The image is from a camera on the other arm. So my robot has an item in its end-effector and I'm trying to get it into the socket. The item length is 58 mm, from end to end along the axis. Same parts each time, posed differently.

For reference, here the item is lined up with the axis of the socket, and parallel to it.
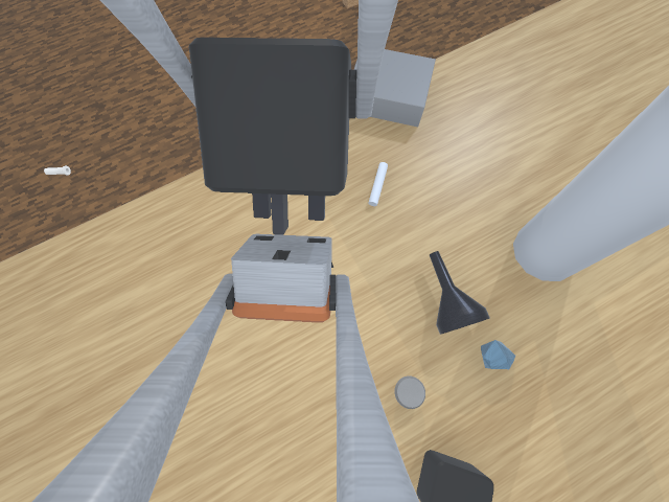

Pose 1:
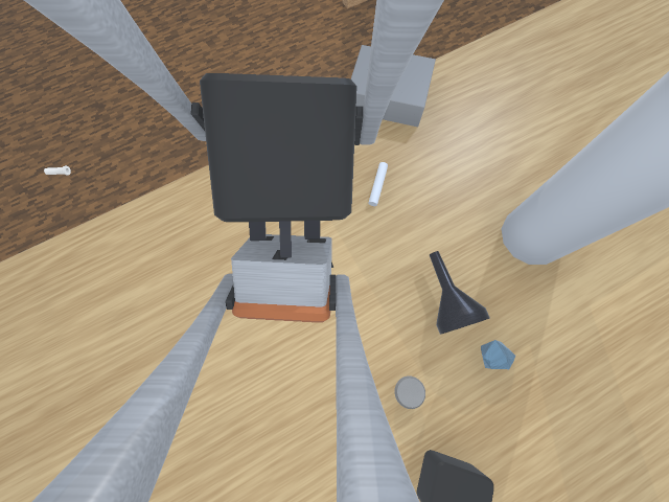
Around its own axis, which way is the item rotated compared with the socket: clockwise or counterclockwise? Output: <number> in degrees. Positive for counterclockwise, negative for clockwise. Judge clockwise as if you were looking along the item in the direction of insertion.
12

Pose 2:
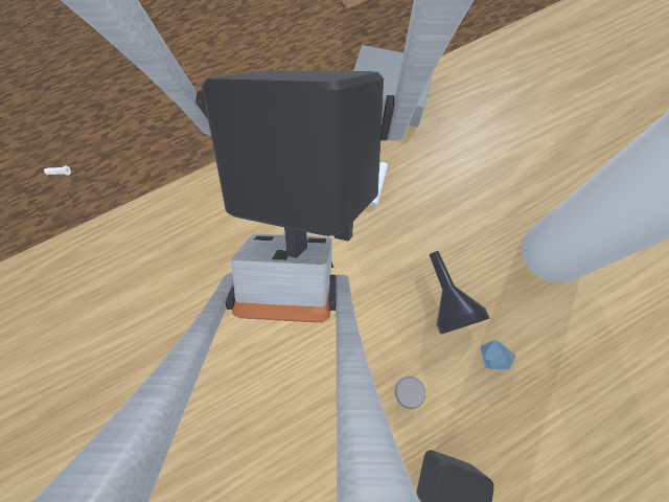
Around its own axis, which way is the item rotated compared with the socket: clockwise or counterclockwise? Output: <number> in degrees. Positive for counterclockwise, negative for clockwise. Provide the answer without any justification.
-21

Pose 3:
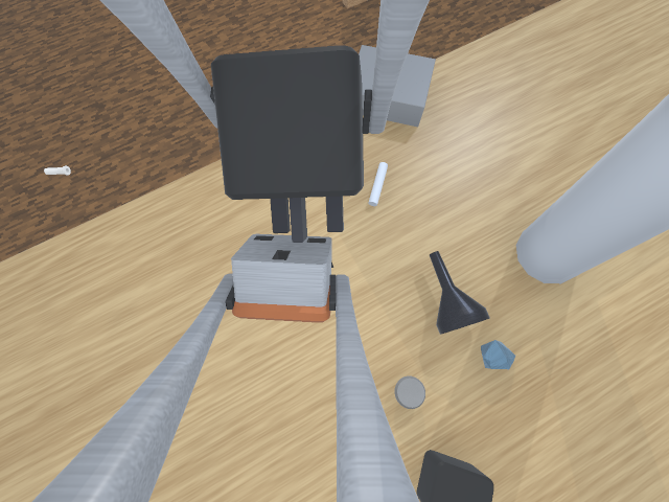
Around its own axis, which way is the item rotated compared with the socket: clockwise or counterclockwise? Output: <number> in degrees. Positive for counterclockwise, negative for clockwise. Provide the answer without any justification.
-2

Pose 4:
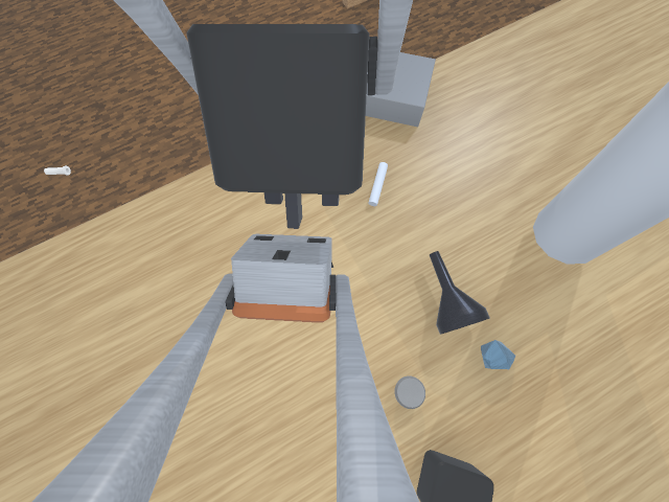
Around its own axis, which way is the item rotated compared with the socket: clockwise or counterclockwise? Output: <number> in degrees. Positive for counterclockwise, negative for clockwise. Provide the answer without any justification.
0

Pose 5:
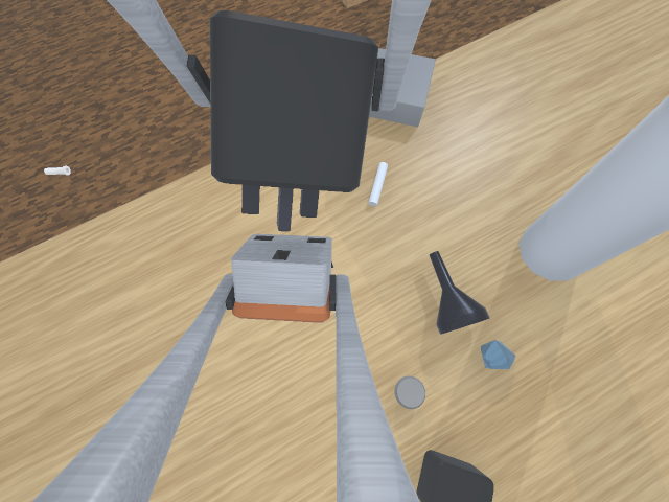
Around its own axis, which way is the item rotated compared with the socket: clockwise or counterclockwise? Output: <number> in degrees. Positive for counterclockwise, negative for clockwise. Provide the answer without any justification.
16

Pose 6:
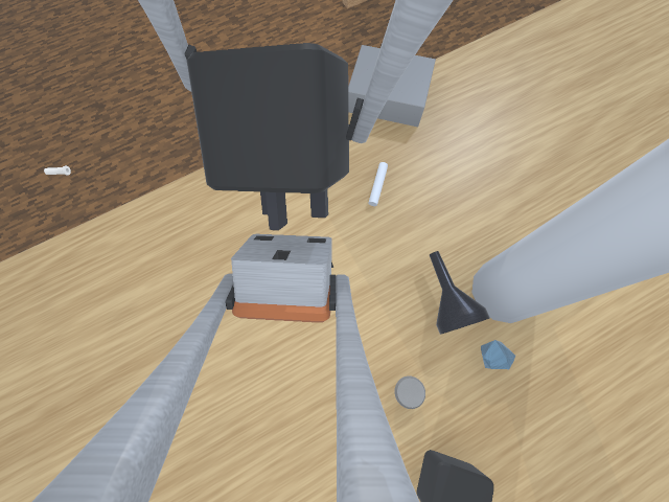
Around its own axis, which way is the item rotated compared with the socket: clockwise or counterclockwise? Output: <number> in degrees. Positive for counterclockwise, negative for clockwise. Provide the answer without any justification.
-12

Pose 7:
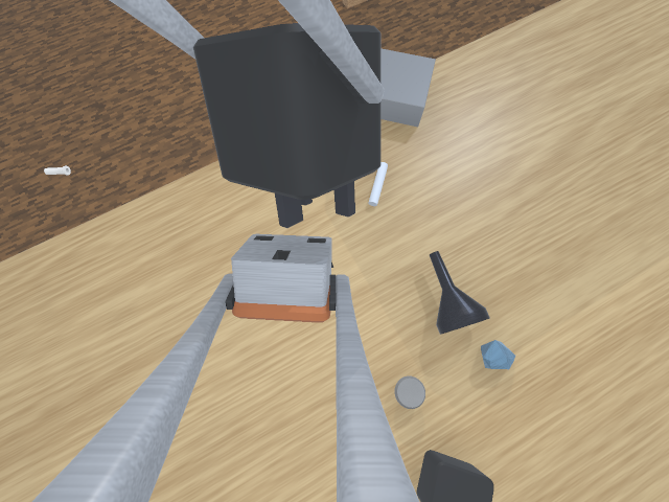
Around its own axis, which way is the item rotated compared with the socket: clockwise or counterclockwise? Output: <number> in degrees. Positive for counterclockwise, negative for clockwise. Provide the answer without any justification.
-37
